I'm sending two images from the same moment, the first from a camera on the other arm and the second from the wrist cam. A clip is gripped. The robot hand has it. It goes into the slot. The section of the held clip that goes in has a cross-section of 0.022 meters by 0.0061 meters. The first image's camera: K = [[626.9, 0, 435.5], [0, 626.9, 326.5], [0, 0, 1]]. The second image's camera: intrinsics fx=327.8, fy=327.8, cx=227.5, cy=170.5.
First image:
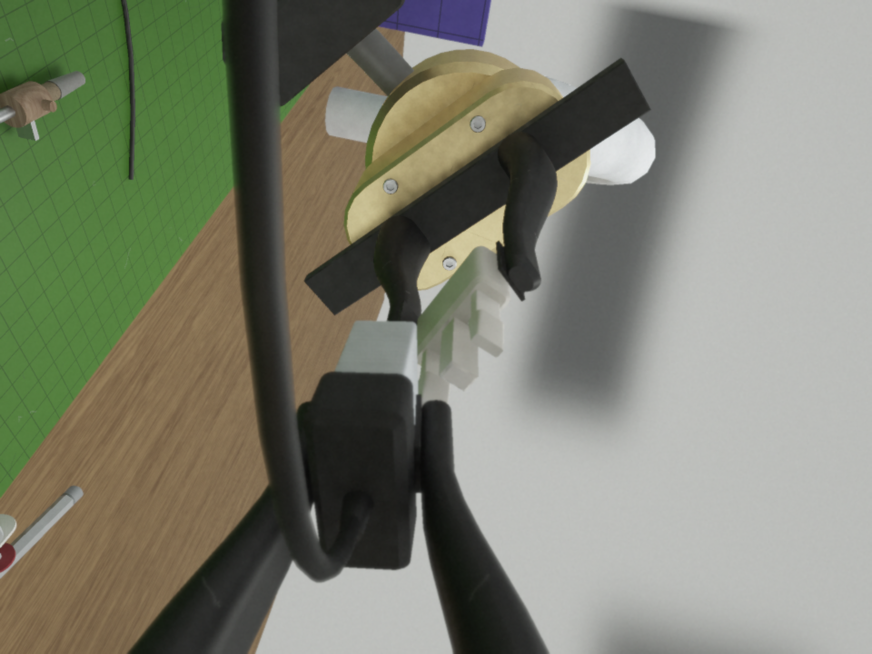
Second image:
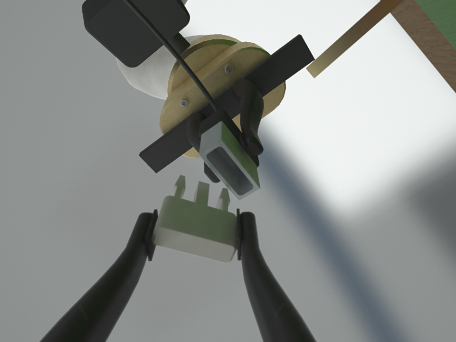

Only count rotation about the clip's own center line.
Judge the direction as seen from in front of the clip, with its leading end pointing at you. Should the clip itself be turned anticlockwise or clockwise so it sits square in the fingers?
Clockwise
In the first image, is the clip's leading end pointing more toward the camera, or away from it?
Toward
